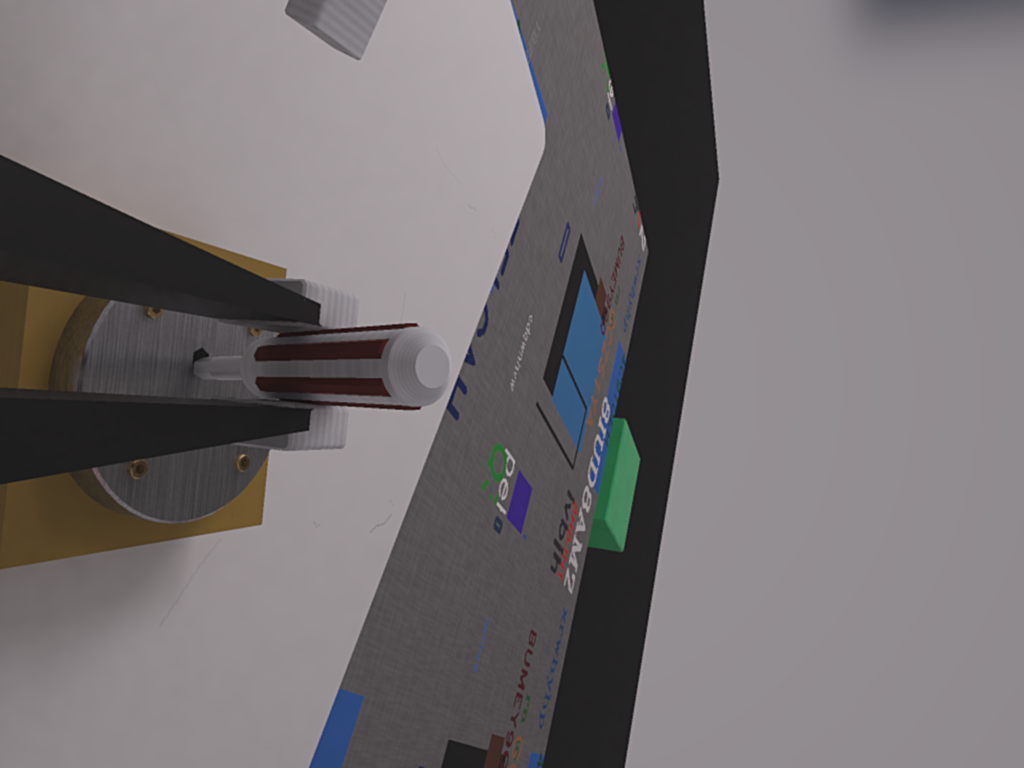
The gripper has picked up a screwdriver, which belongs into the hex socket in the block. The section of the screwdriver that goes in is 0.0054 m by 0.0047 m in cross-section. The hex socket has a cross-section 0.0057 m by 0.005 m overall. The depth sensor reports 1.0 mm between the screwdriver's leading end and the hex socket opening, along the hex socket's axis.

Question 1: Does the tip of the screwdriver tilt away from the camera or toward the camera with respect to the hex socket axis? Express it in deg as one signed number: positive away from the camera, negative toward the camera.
+23

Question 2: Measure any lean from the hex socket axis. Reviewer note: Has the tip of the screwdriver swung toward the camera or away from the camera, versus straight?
The tip has swung 23° away from the camera.

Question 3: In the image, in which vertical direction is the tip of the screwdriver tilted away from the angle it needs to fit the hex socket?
Down

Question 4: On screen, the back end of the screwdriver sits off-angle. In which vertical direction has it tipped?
Up

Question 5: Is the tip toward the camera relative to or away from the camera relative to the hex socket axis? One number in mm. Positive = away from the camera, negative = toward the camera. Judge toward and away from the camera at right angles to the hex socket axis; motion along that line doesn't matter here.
0.0
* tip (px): (203, 368)
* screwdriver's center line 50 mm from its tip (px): (305, 367)
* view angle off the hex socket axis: 45°
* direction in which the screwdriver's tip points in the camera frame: [-0.70, -0.01, 0.71]
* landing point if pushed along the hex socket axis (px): (199, 368)
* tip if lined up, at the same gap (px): (203, 359)
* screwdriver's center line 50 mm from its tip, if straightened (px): (378, 382)
